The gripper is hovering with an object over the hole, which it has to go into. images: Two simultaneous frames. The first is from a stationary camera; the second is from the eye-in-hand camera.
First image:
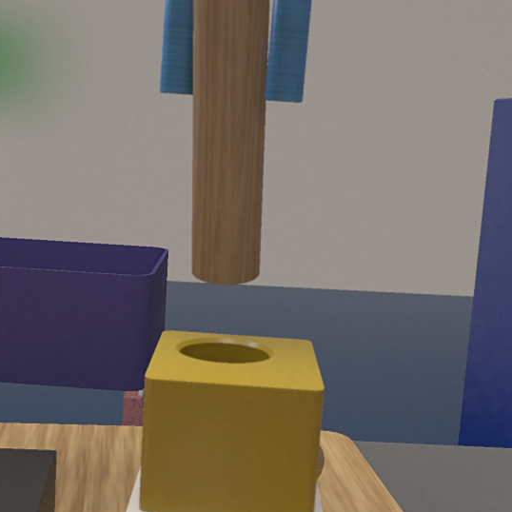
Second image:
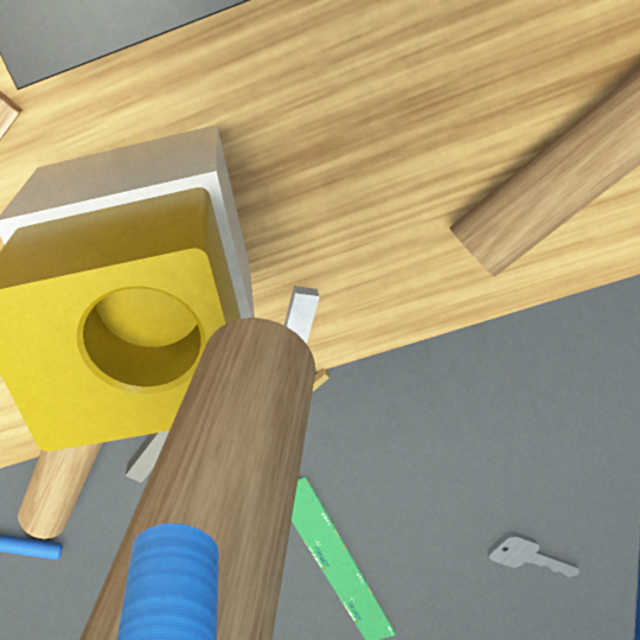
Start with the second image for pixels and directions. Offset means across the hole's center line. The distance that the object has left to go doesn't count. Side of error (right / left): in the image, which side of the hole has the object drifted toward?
Right

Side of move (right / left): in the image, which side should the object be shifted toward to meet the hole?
Left

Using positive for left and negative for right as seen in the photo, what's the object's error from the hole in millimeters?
-28.0 mm

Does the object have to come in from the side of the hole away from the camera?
No

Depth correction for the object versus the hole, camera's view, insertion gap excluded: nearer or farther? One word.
farther

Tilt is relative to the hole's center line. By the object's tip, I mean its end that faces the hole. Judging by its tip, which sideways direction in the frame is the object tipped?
Right

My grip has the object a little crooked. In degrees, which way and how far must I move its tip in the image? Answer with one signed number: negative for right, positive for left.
13°

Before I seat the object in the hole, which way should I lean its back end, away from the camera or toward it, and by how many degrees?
Toward the camera, by 2 degrees.

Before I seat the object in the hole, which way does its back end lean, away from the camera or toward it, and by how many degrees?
Away from the camera, by 2 degrees.

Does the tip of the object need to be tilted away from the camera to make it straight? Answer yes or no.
yes
